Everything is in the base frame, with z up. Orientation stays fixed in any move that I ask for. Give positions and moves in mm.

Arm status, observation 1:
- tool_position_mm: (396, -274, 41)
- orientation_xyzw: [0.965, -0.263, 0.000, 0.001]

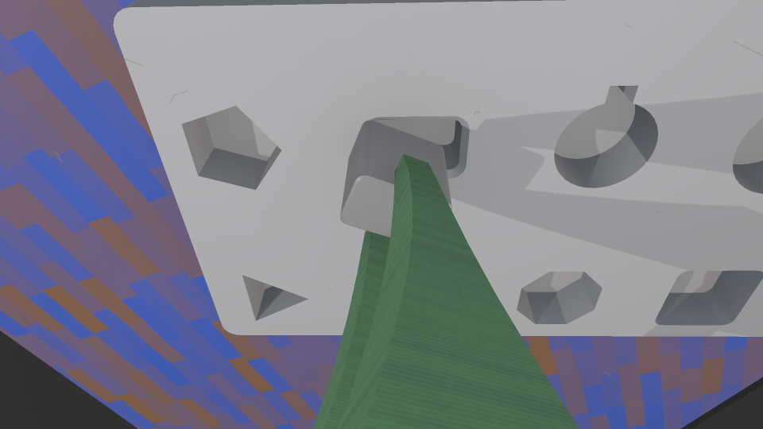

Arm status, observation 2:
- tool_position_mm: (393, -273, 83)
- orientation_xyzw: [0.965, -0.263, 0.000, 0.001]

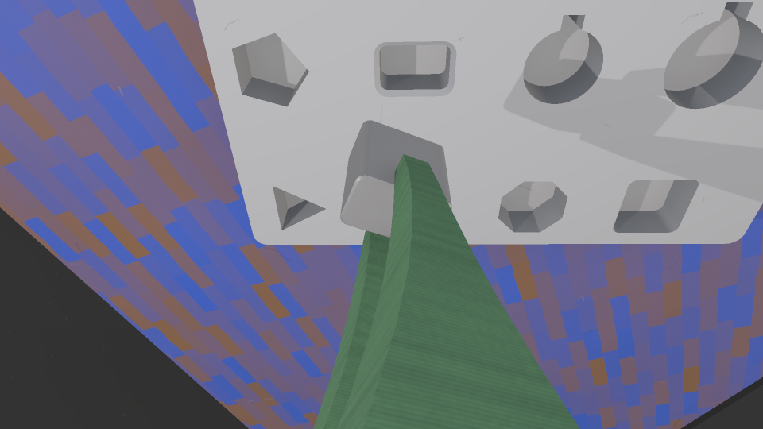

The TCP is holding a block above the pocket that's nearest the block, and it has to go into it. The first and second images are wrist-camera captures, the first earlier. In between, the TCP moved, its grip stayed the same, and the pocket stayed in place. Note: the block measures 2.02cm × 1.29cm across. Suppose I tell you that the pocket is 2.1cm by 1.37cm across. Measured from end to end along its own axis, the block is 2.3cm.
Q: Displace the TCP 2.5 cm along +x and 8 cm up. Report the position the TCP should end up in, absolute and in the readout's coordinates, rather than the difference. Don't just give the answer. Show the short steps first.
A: Now at (393, -273, 83)
Move by (25, 0, 80)
x: 393 + 25 = 418
y: -273 + 0 = -273
z: 83 + 80 = 163
=> (418, -273, 163)
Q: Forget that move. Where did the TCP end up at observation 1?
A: (396, -274, 41)
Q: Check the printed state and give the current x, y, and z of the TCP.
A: (393, -273, 83)
